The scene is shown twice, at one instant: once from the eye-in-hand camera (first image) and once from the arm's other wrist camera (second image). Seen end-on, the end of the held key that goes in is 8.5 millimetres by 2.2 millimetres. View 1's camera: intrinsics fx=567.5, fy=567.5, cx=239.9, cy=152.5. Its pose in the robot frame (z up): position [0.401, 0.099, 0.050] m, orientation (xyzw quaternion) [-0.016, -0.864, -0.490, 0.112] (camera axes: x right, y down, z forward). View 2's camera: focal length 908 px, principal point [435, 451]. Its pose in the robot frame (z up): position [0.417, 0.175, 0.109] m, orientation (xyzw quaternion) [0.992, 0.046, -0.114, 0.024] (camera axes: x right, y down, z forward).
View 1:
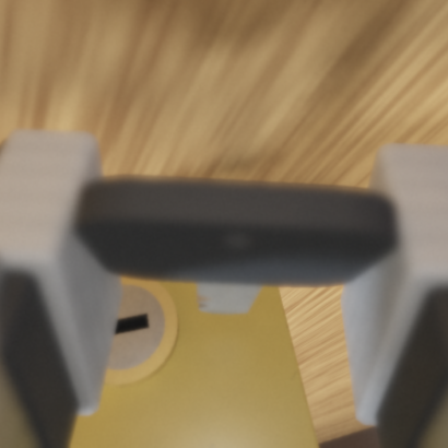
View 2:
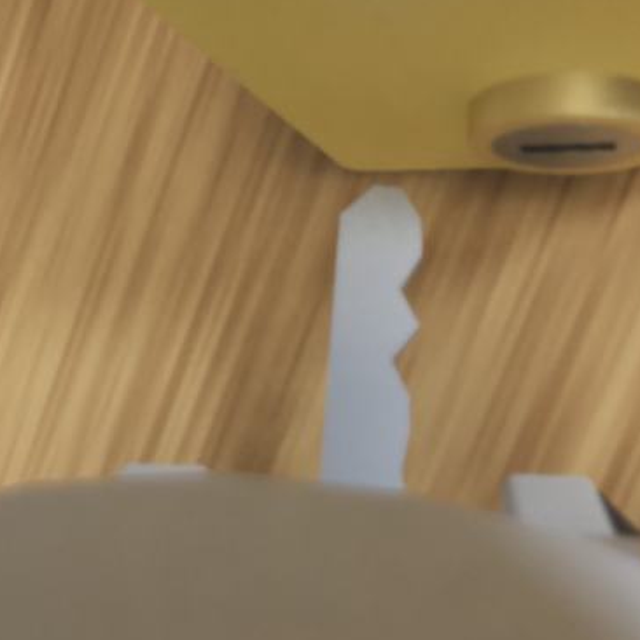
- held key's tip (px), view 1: [220, 307]
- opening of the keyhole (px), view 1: [122, 325]
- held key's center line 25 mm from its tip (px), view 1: [225, 282]
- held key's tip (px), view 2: [388, 191]
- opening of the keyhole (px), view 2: [568, 147]
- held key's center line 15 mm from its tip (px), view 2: [376, 344]
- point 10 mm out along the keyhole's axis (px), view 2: [563, 255]
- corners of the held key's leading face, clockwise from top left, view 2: [374, 186], [401, 187], [401, 196], [375, 194]
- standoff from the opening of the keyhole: 4 mm
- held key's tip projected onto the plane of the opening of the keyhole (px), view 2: [389, 148]
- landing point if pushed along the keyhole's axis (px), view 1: [220, 313]
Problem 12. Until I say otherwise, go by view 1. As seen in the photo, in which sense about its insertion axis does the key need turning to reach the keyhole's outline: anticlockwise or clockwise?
anticlockwise
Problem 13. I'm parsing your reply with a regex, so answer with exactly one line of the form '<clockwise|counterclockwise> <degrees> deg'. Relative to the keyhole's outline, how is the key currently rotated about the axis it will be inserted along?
clockwise 14 deg
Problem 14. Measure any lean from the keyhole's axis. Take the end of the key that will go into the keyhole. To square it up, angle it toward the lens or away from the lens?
Toward the lens
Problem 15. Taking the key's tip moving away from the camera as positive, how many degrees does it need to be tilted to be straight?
-9°
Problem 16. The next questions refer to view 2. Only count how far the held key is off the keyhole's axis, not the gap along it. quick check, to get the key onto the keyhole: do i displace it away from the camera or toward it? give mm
toward the camera, 2 mm
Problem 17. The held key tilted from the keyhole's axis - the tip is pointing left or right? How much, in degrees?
1° right
